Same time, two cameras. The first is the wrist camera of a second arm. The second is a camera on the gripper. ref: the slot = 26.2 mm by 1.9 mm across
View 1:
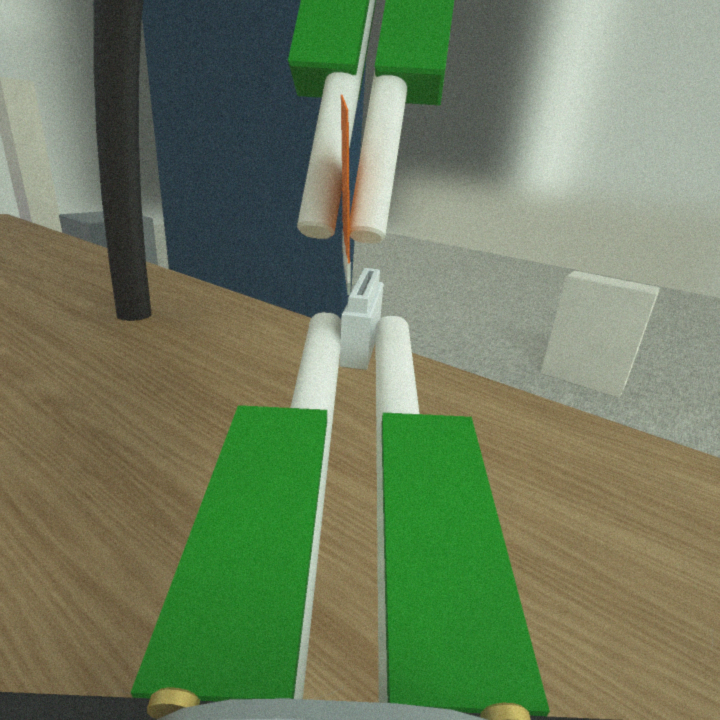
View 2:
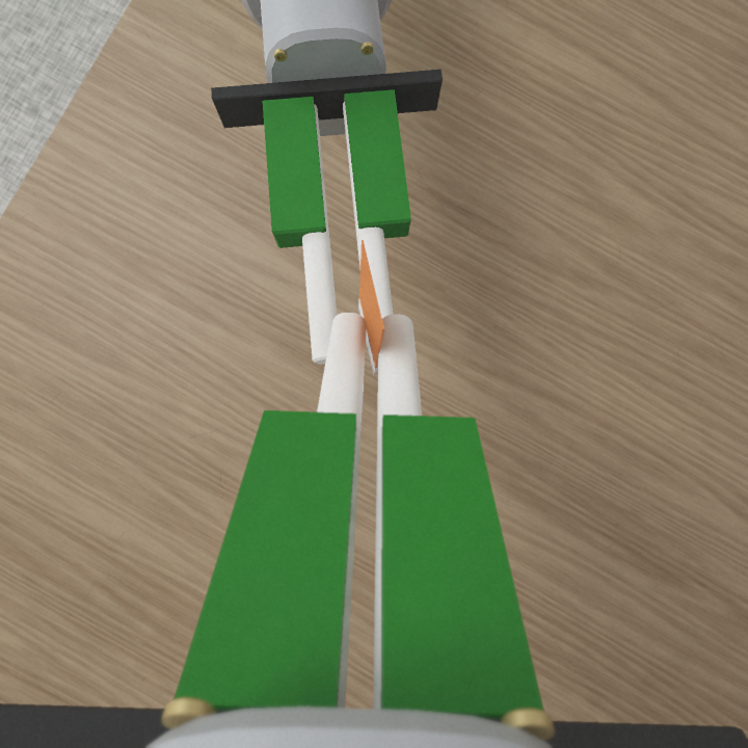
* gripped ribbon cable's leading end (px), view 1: [346, 275]
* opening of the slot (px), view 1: [365, 281]
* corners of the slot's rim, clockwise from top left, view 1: [368, 269], [373, 270], [362, 295], [356, 294]
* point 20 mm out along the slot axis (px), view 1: [370, 218]
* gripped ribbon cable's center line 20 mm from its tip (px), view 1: [345, 212]
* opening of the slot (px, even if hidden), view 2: [351, 357]
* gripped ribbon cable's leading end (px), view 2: [367, 341]
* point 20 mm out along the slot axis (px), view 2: [348, 349]
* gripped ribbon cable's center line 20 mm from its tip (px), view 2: [369, 321]
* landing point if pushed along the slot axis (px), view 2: [367, 342]
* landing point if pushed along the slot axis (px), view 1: [345, 284]

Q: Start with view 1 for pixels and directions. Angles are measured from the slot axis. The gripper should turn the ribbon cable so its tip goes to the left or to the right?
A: So the tip goes to the left.

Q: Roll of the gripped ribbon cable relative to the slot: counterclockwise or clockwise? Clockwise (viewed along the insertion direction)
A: counterclockwise

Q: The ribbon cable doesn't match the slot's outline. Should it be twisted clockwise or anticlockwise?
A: clockwise

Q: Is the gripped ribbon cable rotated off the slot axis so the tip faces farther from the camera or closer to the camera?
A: farther

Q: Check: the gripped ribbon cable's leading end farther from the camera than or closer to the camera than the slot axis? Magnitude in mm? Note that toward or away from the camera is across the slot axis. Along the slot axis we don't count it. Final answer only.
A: 4.6 mm closer

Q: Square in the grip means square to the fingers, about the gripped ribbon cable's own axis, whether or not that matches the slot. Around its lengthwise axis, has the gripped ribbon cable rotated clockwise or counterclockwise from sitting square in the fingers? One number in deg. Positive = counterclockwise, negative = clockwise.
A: +14

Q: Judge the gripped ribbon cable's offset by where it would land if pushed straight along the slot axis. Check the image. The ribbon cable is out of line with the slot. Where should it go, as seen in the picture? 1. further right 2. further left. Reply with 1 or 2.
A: 1
